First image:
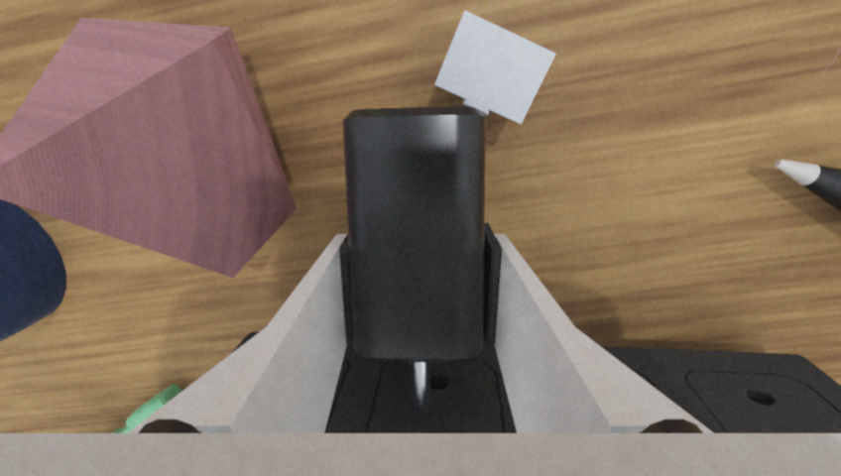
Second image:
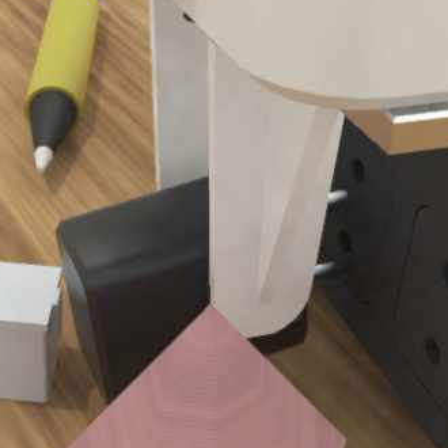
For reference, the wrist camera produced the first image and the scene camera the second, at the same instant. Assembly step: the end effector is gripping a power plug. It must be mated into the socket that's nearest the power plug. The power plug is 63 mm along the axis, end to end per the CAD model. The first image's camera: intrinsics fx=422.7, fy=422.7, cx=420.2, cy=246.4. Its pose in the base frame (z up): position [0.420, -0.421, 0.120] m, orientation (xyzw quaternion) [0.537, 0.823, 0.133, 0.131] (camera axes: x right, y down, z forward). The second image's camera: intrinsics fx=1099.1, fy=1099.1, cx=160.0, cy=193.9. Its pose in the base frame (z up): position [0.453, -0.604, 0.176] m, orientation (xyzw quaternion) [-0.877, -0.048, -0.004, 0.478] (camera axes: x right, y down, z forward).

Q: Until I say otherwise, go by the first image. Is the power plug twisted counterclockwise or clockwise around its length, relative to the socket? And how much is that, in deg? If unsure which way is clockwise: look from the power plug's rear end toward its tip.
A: 0 degrees
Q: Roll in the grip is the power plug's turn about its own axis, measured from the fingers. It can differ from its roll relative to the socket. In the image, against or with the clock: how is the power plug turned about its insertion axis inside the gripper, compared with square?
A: with the clock
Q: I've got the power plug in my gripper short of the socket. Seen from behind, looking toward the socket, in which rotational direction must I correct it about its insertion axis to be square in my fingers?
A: Counter-clockwise
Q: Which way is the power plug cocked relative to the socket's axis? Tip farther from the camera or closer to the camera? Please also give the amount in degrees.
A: closer, 10 degrees
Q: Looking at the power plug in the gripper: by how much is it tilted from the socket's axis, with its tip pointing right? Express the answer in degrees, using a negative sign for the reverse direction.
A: 1
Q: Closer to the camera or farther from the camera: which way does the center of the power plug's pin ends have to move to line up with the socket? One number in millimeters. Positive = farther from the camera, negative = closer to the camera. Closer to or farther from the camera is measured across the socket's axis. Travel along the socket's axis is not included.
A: -3.9
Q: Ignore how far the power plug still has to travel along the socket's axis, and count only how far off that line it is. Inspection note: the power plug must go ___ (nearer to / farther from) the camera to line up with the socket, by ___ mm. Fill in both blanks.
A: Nearer to, 3.9 mm
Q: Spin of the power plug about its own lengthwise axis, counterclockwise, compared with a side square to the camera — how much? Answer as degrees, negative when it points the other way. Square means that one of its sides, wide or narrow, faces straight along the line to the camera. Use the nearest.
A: -4
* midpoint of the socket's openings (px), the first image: (436, 407)
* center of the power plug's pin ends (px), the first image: (423, 388)
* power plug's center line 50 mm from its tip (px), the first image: (420, 178)
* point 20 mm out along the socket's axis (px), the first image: (437, 333)
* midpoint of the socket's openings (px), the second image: (351, 208)
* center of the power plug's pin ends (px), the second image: (347, 231)
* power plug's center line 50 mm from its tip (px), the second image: (137, 299)
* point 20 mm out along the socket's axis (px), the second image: (269, 220)
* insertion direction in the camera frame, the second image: [0.95, -0.13, 0.29]
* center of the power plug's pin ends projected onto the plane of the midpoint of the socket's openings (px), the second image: (355, 229)
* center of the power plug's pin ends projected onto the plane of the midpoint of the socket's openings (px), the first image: (423, 395)
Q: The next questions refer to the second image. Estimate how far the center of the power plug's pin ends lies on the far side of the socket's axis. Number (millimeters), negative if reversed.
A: -0.3
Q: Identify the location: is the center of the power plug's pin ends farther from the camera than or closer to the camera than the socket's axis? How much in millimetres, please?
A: closer, 0.3 mm
